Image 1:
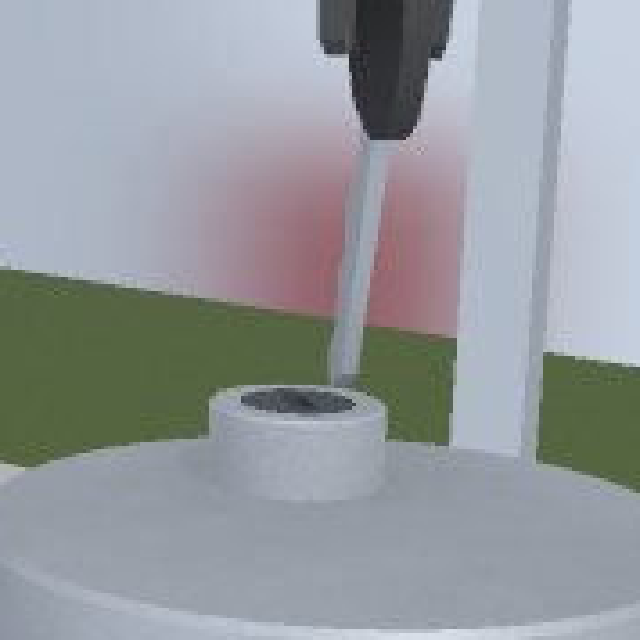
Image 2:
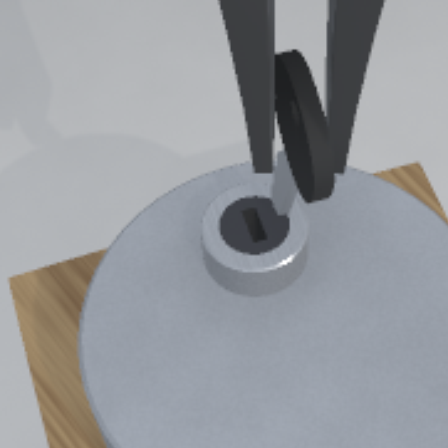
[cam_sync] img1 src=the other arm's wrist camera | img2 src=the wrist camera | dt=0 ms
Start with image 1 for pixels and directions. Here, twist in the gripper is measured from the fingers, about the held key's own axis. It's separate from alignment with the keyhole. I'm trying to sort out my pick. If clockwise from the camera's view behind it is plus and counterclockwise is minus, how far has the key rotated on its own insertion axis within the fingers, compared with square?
-16°

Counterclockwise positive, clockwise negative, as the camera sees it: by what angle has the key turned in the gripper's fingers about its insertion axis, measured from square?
16°

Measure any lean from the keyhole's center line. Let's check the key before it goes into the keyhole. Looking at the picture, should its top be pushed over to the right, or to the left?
Left

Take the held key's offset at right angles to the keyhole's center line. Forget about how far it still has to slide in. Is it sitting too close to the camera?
No

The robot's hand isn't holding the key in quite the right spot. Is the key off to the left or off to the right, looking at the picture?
It's off to the right.

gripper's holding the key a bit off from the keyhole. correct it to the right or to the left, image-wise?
to the left

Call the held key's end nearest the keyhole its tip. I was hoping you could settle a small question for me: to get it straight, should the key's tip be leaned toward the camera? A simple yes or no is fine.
Yes
